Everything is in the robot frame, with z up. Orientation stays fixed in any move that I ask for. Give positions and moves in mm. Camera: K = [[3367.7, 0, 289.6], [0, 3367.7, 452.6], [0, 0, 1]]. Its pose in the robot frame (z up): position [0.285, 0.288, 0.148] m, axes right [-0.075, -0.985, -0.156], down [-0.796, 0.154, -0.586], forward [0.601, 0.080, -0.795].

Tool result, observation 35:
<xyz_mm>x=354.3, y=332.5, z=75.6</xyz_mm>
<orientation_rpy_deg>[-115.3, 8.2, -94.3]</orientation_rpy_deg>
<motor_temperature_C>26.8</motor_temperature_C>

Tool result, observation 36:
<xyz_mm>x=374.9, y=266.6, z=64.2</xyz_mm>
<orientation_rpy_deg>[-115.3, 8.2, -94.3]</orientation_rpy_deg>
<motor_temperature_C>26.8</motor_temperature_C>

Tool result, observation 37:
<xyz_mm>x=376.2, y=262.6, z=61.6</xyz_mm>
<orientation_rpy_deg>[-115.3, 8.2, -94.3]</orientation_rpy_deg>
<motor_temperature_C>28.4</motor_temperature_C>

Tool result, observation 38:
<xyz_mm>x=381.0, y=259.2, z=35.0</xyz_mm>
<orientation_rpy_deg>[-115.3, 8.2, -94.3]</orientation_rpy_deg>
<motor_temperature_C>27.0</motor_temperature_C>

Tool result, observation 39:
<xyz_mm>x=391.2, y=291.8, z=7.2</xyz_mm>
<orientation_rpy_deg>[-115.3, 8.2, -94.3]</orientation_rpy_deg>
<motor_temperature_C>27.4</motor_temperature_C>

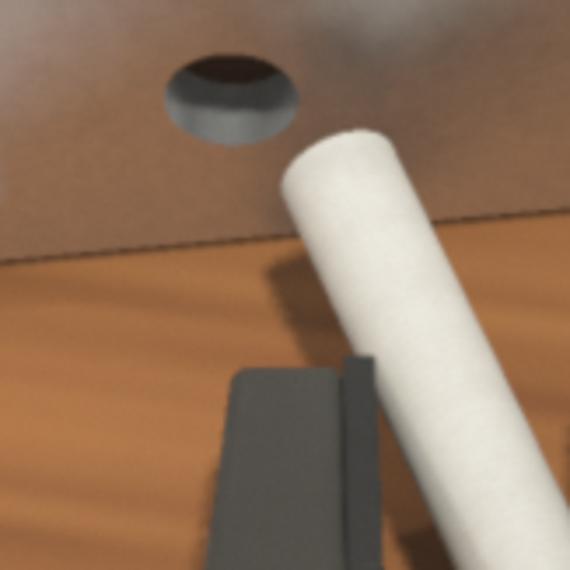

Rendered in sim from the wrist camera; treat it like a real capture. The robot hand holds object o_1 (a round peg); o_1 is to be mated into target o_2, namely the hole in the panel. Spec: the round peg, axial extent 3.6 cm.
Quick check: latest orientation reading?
[-115.3, 8.2, -94.3]
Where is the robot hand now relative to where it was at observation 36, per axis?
x=16.3, y=25.2, z=-57.0
